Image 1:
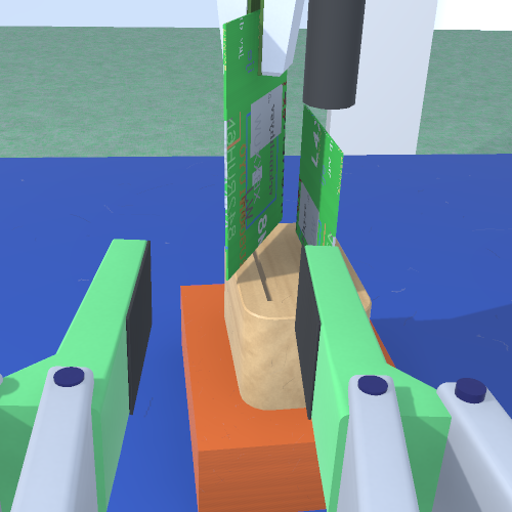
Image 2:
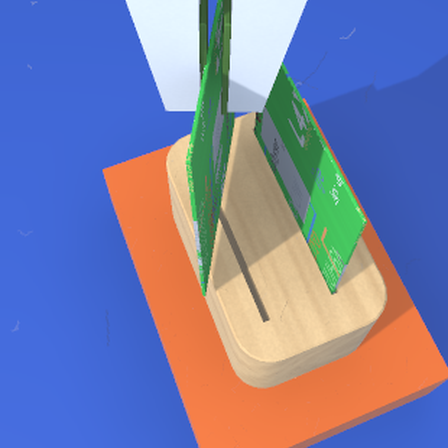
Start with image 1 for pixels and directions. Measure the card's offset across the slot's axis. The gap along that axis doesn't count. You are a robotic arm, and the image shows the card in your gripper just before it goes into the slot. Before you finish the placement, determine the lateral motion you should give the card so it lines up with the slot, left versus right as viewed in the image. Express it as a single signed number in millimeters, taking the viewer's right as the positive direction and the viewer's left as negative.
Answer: +1 mm
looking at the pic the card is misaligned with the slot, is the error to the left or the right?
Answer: to the left
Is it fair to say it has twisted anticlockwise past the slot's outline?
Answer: No
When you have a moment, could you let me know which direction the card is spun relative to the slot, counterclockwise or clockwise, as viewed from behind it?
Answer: Clockwise
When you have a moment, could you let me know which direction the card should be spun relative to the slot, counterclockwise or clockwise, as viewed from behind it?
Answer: Counterclockwise
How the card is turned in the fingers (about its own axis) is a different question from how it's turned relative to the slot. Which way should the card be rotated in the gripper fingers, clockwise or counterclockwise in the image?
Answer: Counterclockwise
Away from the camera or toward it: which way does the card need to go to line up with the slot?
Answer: toward
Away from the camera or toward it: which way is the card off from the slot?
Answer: away
